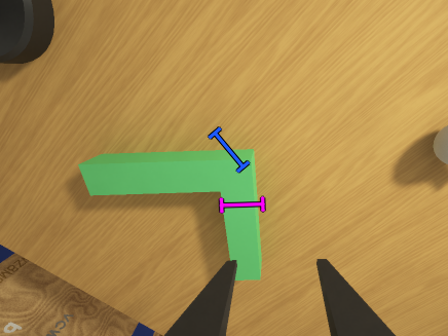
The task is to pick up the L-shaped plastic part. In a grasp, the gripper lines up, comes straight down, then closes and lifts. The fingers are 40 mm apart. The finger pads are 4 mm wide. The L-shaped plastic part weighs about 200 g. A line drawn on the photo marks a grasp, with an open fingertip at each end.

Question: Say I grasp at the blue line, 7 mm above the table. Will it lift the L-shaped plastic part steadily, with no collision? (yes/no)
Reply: no
